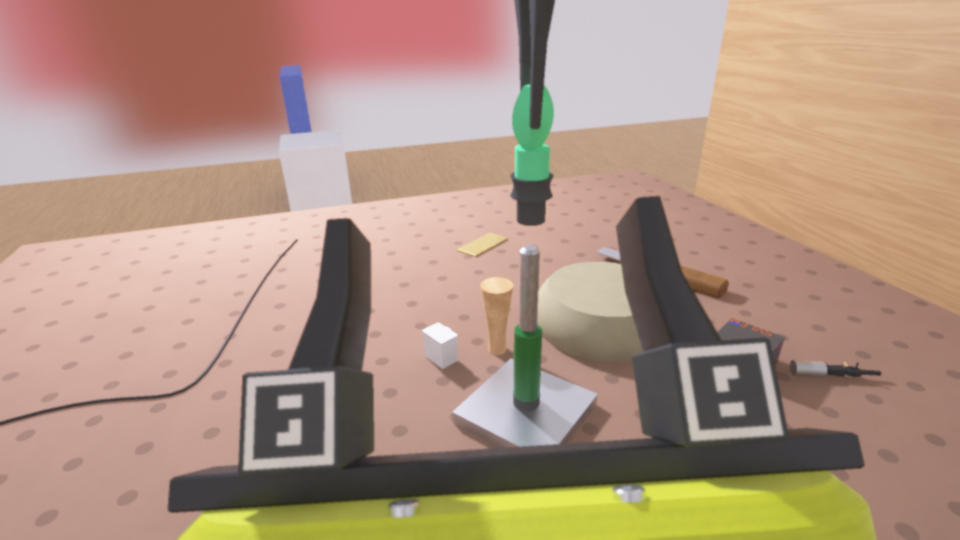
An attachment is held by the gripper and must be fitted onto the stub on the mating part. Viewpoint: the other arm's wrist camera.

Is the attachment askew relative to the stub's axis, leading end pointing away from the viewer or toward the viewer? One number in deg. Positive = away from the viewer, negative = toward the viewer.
0
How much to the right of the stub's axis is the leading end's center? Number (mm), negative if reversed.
0
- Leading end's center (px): [530, 220]
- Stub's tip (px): [530, 247]
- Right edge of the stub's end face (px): [536, 247]
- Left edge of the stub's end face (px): [523, 247]
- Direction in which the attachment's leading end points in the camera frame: [0.02, 0.89, 0.46]
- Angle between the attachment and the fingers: 0 degrees
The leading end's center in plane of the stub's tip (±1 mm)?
No
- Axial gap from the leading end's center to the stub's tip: 16 mm
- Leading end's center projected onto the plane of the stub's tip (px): [530, 247]
